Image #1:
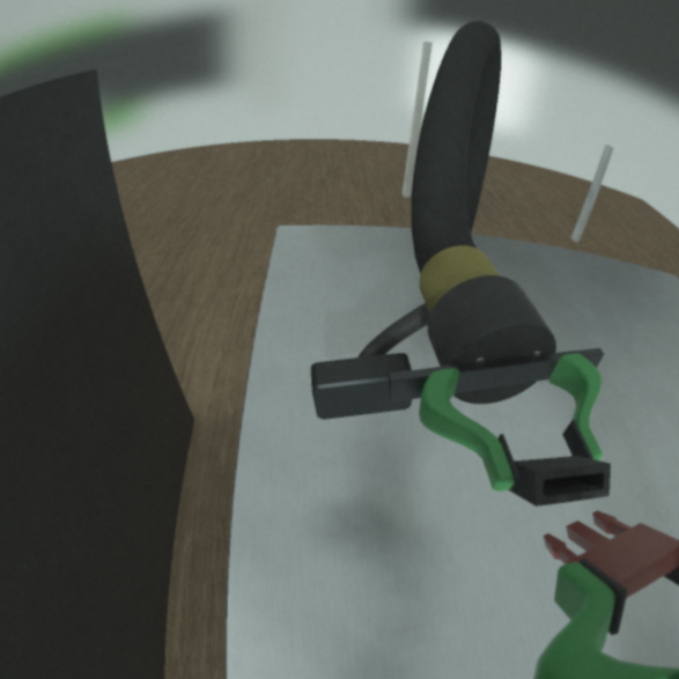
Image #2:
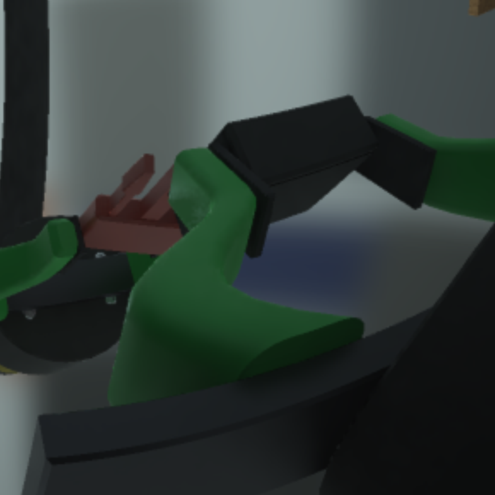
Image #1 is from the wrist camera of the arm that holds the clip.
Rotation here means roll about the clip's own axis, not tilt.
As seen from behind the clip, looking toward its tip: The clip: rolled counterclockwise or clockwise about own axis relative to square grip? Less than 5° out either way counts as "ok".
counterclockwise
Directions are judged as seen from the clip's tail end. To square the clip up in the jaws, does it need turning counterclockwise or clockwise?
clockwise
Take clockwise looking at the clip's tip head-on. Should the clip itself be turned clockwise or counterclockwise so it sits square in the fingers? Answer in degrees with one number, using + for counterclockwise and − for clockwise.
+17
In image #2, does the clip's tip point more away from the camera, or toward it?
toward
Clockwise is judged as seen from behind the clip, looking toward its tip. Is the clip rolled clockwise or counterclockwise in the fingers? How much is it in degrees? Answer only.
17° counterclockwise
